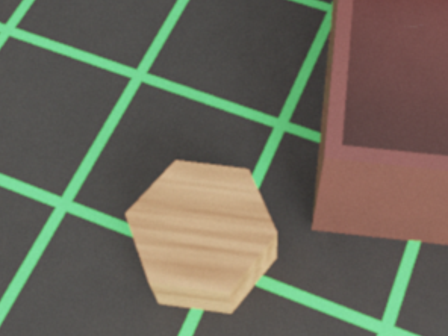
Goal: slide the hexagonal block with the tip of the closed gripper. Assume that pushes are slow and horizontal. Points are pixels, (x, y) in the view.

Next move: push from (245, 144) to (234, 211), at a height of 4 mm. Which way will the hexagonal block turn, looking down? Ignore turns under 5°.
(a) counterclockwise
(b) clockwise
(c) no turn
b
